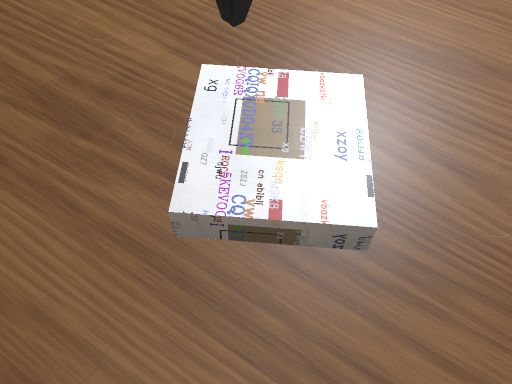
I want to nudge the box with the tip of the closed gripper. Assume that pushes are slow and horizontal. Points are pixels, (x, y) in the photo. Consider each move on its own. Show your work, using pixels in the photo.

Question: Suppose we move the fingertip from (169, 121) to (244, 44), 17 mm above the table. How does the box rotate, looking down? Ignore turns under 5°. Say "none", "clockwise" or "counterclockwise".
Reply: Center of mass: (276, 148)
Looking along the push, its line passes 66 mm left of the center of mass.
Pushing on the left turns it clockwise.
Answer: clockwise

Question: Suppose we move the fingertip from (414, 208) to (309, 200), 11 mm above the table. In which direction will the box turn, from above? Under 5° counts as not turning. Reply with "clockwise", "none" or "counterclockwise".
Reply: Center of mass: (276, 148)
Looking along the push, its line passes 36 mm left of the center of mass.
Pushing on the left turns it clockwise.
Answer: clockwise

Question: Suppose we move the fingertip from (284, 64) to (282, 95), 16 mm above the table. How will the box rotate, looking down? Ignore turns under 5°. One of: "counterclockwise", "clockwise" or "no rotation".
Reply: Center of mass: (276, 148)
Looking along the push, its line passes 2 mm left of the center of mass.
That leaves almost no lever to turn it.
Answer: no rotation

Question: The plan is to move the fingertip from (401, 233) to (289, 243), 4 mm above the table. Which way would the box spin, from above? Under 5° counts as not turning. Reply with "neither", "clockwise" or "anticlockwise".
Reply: Center of mass: (276, 148)
Looking along the push, its line passes 62 mm left of the center of mass.
Pushing on the left turns it clockwise.
Answer: clockwise

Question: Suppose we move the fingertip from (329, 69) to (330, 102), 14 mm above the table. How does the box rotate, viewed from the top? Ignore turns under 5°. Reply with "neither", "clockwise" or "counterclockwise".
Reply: Center of mass: (276, 148)
Looking along the push, its line passes 34 mm left of the center of mass.
Pushing on the left turns it clockwise.
Answer: clockwise
